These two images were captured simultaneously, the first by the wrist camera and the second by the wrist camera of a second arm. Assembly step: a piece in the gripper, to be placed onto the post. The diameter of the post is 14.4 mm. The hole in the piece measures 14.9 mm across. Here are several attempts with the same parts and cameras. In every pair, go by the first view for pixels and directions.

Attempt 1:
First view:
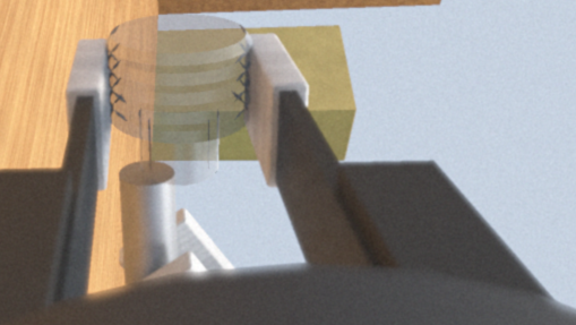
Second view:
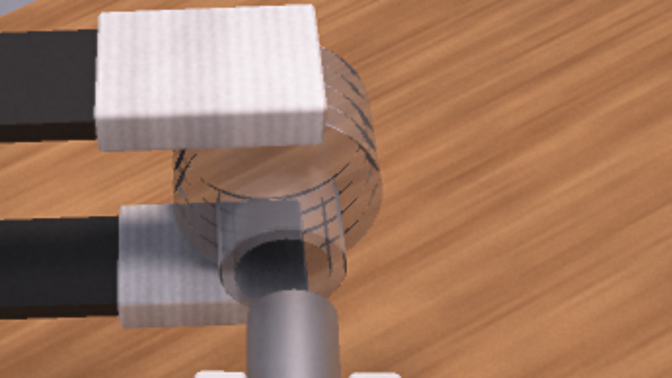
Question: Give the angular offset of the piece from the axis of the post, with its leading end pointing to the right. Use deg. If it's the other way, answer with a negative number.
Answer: -1
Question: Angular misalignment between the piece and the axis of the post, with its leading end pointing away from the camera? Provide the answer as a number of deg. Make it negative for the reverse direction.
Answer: 3

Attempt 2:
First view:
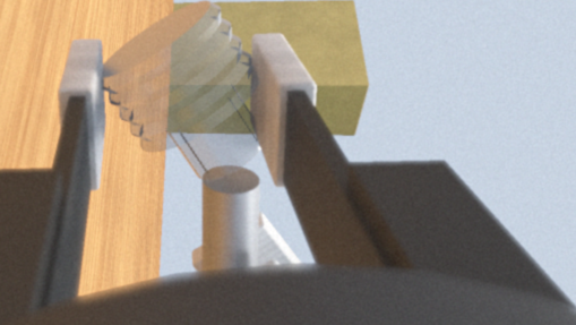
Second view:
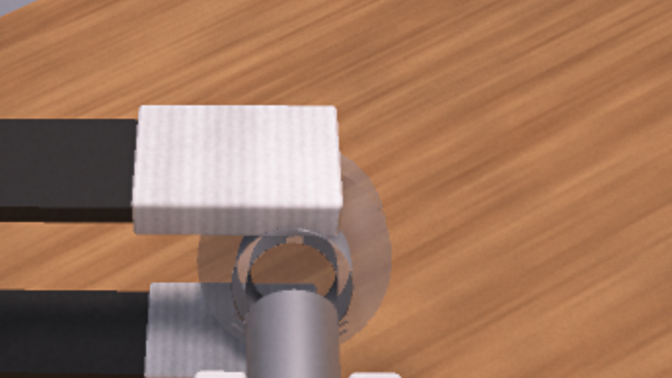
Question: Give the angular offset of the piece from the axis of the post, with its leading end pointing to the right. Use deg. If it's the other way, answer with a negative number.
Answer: 32

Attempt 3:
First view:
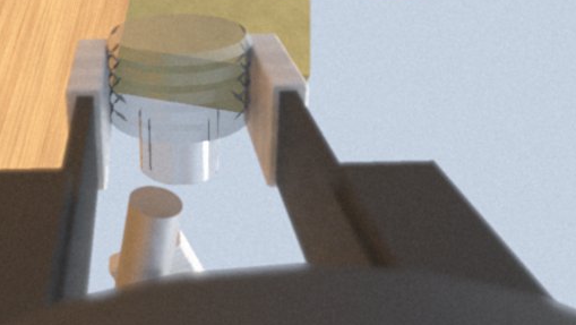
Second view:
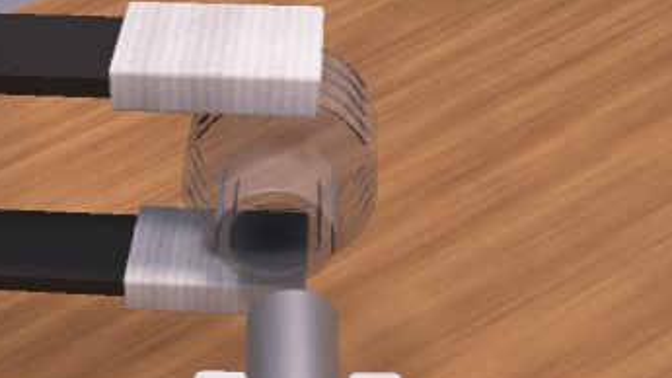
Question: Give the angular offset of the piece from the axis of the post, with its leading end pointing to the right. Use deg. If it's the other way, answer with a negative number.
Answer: 10
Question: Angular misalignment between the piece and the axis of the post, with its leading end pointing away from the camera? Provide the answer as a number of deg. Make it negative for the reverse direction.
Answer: -2

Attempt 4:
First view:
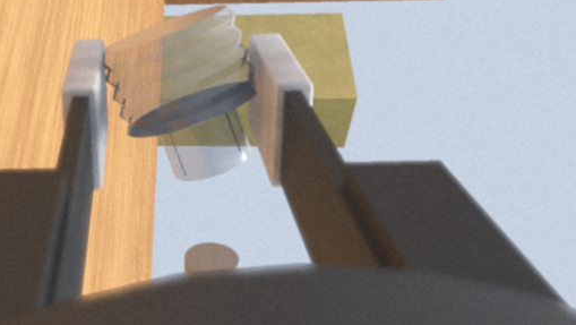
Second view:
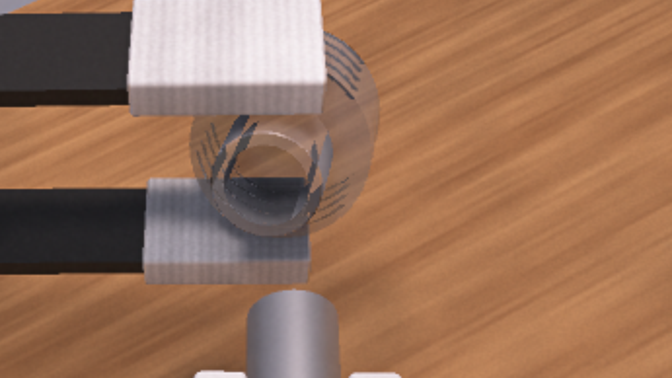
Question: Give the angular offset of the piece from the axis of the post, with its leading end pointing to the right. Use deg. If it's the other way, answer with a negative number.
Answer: 20
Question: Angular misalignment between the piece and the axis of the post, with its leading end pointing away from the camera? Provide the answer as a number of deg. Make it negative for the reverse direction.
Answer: -8

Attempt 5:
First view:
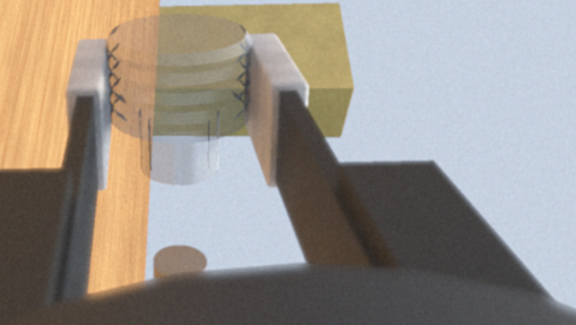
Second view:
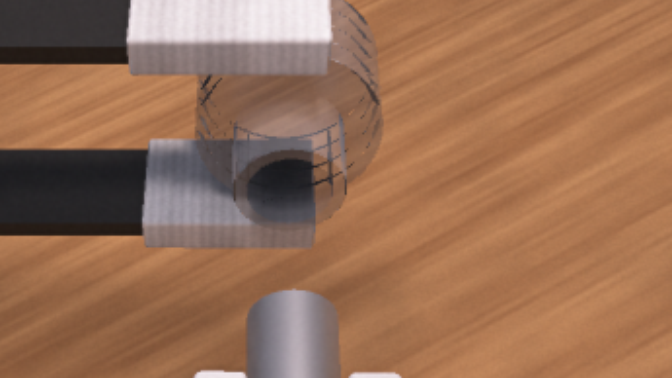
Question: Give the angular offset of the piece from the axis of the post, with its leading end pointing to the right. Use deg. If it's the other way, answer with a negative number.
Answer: 0
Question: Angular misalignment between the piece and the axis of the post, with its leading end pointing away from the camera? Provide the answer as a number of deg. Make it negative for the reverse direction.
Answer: 0

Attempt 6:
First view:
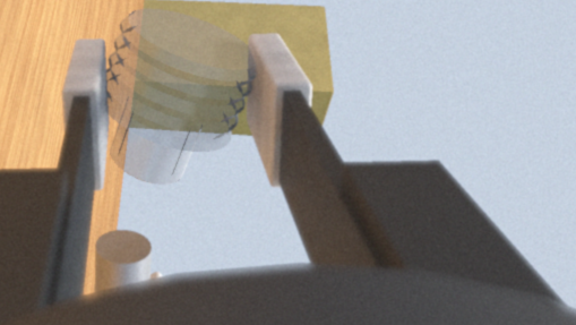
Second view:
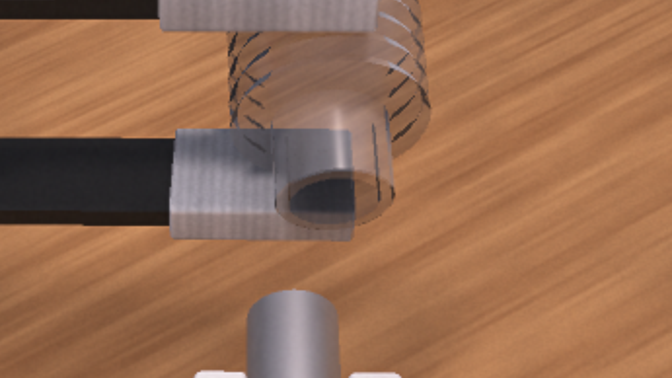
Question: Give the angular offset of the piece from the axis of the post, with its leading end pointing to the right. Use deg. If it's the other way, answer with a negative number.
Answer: -16
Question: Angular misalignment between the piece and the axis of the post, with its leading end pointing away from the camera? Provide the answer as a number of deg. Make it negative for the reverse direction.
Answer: 2
